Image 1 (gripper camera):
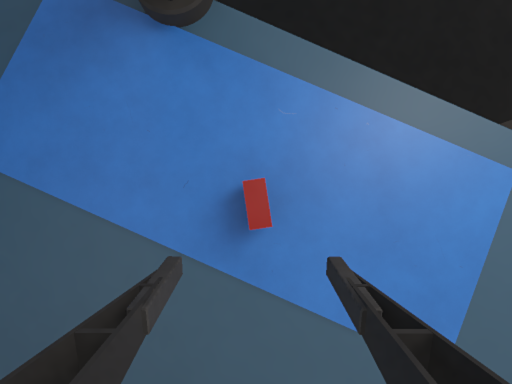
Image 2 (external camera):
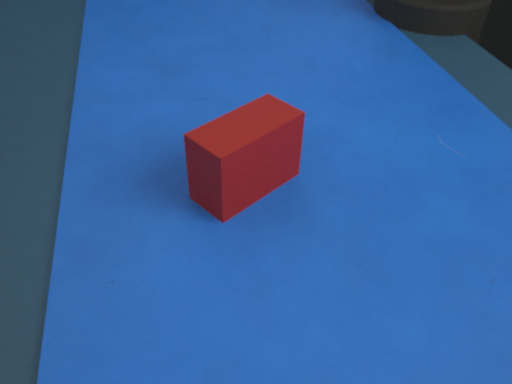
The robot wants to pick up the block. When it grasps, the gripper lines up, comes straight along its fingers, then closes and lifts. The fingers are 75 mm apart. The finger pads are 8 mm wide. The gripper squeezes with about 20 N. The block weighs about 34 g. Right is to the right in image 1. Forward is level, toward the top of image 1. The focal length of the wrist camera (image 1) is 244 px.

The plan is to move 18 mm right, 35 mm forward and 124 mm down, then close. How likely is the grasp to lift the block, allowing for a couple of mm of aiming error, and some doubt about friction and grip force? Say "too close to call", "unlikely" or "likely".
likely

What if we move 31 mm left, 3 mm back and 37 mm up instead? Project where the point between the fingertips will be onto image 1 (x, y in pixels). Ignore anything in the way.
[171, 297]

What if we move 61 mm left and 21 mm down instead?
[153, 257]
